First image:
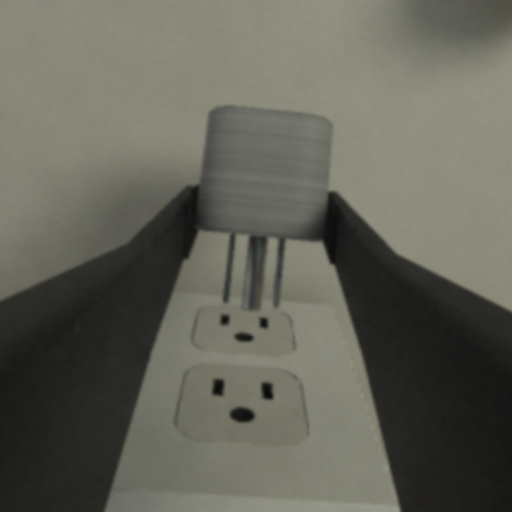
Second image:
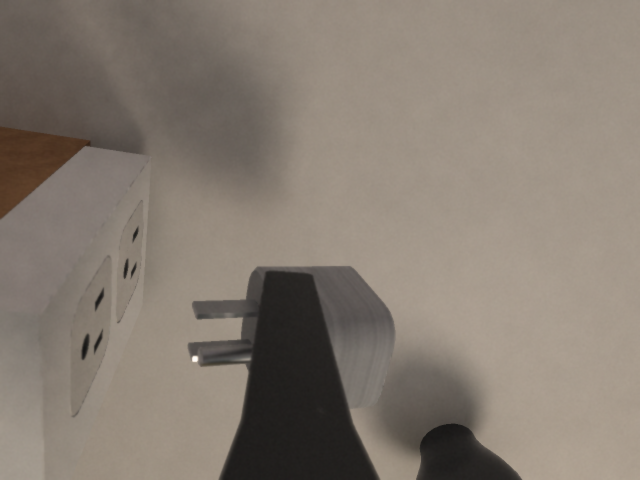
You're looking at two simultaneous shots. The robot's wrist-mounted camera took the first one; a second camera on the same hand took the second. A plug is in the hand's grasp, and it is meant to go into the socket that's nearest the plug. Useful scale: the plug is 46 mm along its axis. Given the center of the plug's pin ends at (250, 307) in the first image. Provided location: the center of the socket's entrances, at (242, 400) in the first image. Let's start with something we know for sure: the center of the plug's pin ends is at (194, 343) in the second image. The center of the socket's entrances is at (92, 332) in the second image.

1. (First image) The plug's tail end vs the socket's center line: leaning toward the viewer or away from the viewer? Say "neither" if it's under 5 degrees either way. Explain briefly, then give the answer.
If it were straight, the plug would be seen about 66° from end-on
It's seen about 83° from end-on
Its tail end leans 83 - 66 = 17° away from the viewer, so its tip points toward the viewer
=> away

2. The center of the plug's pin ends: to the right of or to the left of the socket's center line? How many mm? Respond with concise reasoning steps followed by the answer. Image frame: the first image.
Tip at (250, 307), socket at (242, 400)
Gap along the axis ≈ 24.5 mm
Pushed straight in, it lands at (240, 401)
Its miss has a component of 2.1 px to the left
Scale that way ≈ 4.01 px/mm
Offset = 2.1 / 4.01 = 0.5 mm
=> left, 0.5 mm

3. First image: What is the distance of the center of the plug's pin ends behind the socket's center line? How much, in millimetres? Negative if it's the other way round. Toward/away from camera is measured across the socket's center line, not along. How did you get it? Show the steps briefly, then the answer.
The first image: tip at (250, 307), socket at (242, 400)
The second image: tip at (194, 343), socket at (92, 332)
Let g be the gap along the axis, d the offset away from the first image's camera, and s the offset to the right in the first image
s ≈ -0.5 mm
In the first image it looks 20.6 mm out along the axis: 0.85 g + 0.52 d = 20.6
In the second image it looks -0.1 mm across the axis (down is positive): -0.55 d + 0.84 s = -0.1
Solving: g = 24.6 mm, d = -0.6 mm
=> -0.6
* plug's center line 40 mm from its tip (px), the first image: (267, 146)
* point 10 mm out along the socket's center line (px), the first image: (246, 362)
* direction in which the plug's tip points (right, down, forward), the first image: [-0.10, 0.97, -0.21]
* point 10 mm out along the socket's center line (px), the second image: (135, 337)
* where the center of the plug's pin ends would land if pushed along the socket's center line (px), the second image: (92, 331)
